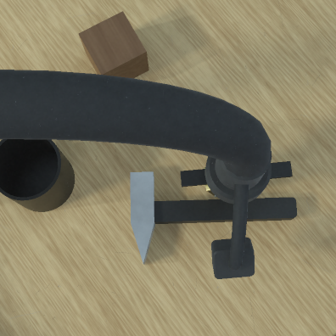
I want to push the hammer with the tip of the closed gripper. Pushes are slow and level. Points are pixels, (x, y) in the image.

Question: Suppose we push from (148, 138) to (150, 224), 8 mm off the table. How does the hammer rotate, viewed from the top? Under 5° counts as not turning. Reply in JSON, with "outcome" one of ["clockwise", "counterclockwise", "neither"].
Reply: {"outcome": "neither"}
